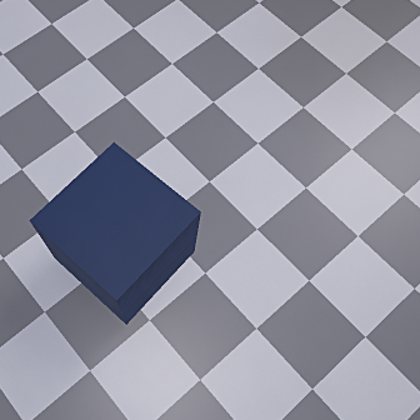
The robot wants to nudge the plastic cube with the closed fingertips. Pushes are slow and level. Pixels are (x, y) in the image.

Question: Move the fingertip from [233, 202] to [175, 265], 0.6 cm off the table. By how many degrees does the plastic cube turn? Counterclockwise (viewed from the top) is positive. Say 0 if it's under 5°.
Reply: -34
